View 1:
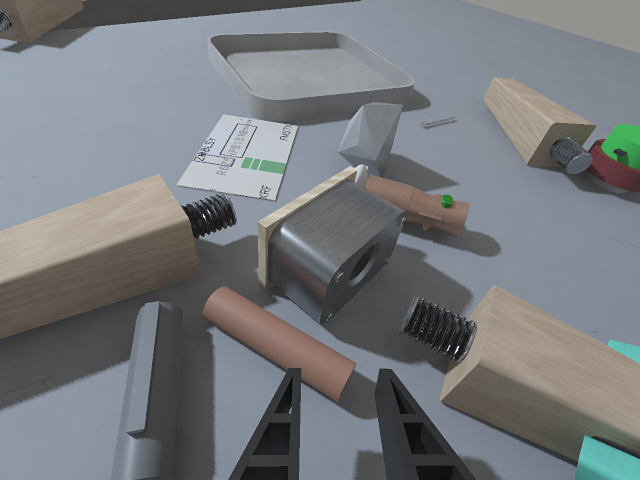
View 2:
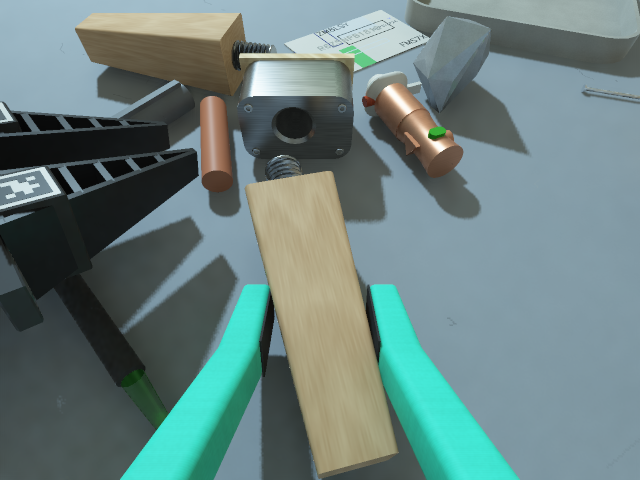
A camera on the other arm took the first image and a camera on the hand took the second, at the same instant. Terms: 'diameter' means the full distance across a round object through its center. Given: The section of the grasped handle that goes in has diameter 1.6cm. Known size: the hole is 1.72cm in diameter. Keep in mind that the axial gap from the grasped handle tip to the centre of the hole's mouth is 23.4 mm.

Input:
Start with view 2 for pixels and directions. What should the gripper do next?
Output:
Swing the grasped handle's rear end 13.0° left, pivoting on its tip. Move the grasped handle 3.7 mm right and 4.3 mm to the near side. Then guide it straight in.
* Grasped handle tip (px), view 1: (407, 313)
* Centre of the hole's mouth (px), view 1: (364, 265)
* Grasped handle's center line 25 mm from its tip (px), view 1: (475, 346)
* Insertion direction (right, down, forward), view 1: [-0.75, -0.53, 0.40]
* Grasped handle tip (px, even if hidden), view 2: (282, 168)
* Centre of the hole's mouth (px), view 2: (293, 126)
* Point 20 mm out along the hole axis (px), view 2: (292, 156)
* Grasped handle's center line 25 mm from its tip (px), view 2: (293, 212)
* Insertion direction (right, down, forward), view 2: [0.00, -0.81, 0.58]
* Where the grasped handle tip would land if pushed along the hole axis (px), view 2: (285, 133)
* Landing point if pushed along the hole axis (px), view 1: (356, 277)
